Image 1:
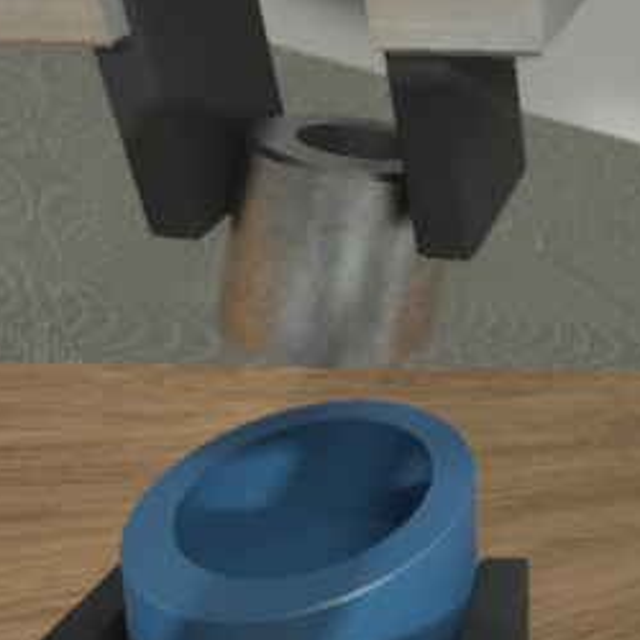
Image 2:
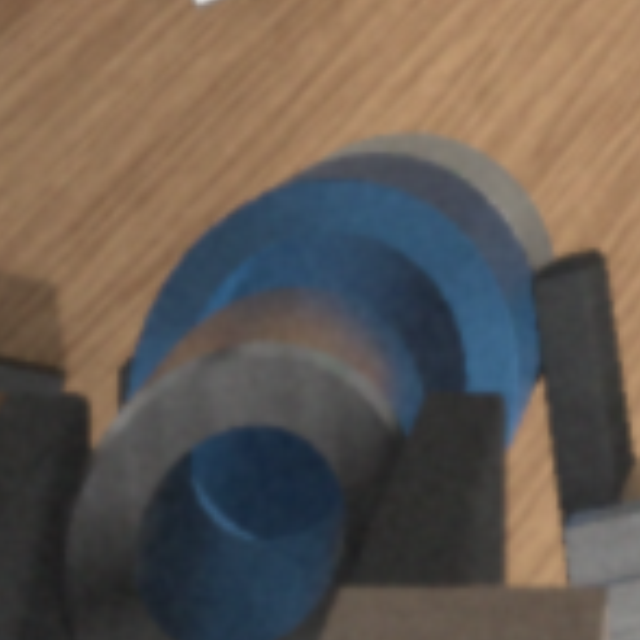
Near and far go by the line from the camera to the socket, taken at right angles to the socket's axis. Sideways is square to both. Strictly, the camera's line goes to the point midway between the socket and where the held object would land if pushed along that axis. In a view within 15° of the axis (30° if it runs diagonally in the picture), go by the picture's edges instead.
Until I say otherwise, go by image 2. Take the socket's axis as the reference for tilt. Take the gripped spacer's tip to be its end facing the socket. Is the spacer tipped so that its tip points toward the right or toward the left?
Its tip points toward the left.

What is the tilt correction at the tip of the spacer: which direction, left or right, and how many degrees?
Right, 11.4°

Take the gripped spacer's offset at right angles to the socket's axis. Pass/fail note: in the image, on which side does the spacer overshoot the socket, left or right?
Right

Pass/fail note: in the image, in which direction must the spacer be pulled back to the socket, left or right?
Left

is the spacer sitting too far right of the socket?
yes

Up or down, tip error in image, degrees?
Down 3.2°

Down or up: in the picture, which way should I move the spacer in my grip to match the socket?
down

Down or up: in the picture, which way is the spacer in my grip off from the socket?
up

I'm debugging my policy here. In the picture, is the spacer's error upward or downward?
Upward
